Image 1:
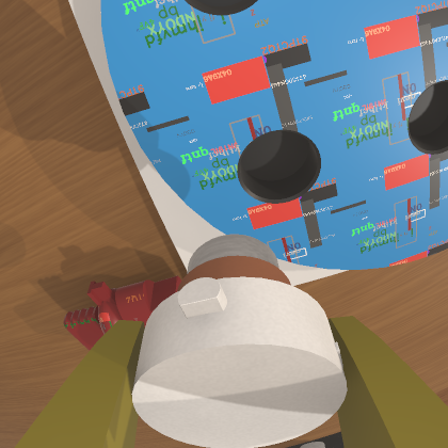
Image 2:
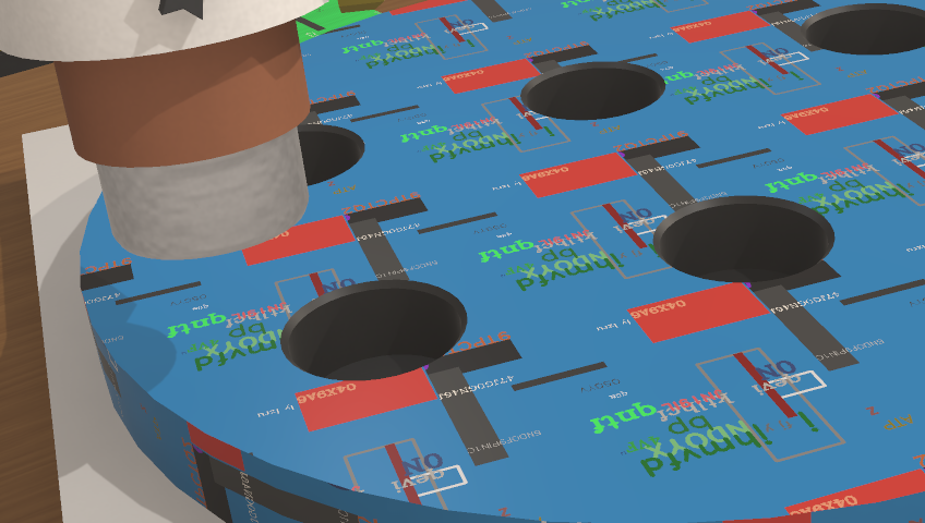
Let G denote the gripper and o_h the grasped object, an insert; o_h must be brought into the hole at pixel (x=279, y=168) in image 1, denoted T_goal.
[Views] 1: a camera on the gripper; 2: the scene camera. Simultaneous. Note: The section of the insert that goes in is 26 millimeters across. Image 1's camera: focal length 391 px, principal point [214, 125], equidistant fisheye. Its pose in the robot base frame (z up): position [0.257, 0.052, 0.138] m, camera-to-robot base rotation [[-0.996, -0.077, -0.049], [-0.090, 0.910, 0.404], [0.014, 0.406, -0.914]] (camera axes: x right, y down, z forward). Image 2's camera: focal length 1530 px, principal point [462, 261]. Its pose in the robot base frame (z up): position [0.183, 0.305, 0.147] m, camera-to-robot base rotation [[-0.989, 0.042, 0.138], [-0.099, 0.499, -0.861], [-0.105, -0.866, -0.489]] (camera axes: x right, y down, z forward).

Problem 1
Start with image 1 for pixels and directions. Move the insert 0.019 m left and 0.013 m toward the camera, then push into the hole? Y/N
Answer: No. That move goes the wrong way. Tilt the insert's rear end 5.8° away from the camera, pivoting on its tip. Shift the insert 0.019 m right and 0.013 m toward the camera. Then slide it straight in.
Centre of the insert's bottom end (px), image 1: [233, 268]
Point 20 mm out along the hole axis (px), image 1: [290, 203]
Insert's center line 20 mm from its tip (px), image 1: [235, 318]
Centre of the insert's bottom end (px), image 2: [212, 221]
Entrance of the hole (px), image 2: [373, 327]
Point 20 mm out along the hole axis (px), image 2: [355, 210]
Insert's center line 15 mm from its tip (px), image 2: [190, 113]
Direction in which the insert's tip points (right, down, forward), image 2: [0.12, 0.91, 0.40]
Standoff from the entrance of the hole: 0.029 m
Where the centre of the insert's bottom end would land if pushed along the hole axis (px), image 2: [250, 400]
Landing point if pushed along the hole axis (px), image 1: [228, 210]
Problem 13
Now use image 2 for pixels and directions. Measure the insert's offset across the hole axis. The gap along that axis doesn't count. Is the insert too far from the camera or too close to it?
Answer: Too close to the camera, by 13 mm.
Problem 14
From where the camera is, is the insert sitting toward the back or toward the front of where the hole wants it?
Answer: front
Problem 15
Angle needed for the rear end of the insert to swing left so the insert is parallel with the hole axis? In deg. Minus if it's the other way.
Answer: 0.0
